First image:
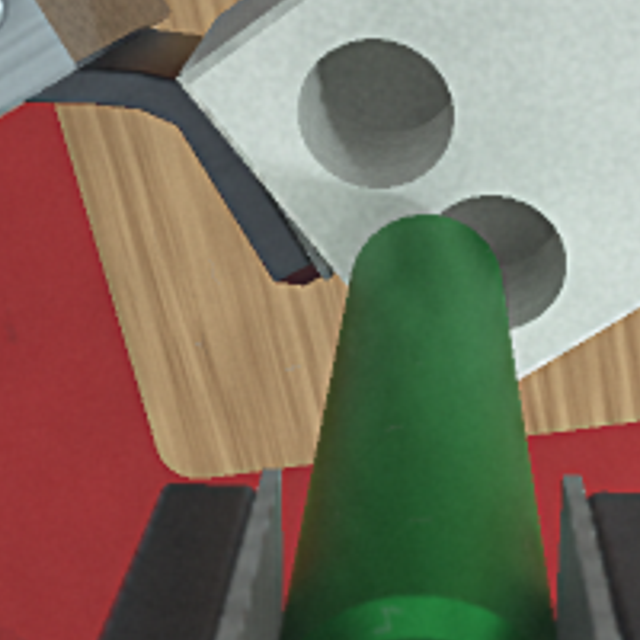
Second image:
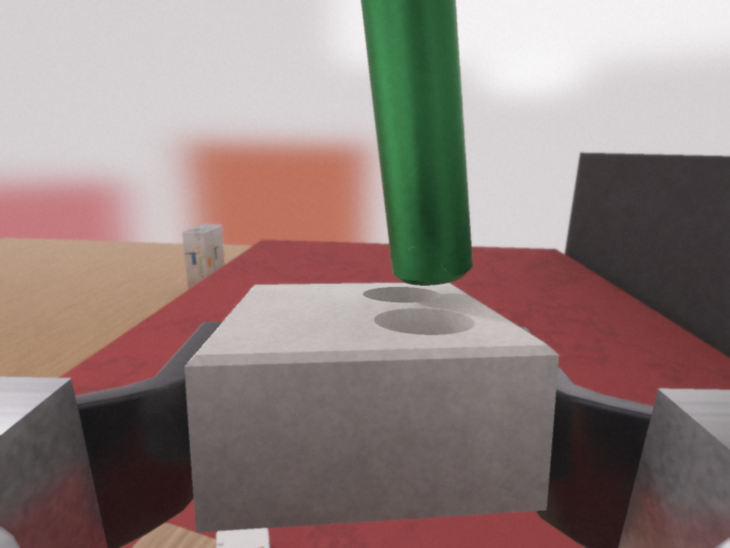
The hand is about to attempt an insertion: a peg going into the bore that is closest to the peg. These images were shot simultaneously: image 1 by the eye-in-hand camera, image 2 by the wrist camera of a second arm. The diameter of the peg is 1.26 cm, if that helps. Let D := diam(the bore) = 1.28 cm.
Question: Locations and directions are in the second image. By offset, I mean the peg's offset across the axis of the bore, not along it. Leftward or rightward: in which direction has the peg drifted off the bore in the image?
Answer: Rightward
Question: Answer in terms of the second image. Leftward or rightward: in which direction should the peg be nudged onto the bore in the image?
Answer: Leftward
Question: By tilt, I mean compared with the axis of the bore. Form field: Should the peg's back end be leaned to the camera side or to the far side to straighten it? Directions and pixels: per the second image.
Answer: The back end should be leaned 8° to the far side.
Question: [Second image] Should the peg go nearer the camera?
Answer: No
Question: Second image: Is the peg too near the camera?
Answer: Yes
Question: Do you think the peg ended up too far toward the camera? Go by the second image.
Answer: Yes
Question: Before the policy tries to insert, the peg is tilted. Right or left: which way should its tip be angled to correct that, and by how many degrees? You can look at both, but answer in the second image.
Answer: Left, 7 degrees
